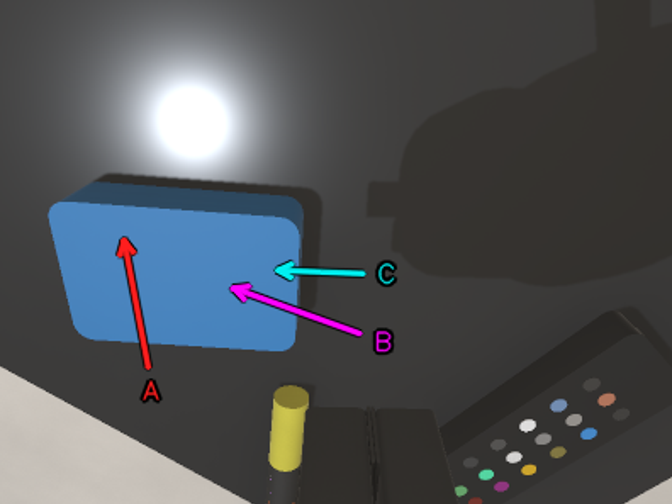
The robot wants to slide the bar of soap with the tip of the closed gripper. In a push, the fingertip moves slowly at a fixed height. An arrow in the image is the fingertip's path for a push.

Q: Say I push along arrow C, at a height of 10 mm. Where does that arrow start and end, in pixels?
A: From (362, 273) to (277, 270)

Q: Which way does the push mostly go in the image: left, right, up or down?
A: left

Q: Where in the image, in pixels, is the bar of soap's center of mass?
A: (189, 268)

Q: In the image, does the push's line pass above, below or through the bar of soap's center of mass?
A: Through it

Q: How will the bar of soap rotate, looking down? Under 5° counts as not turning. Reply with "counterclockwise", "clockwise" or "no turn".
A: no turn
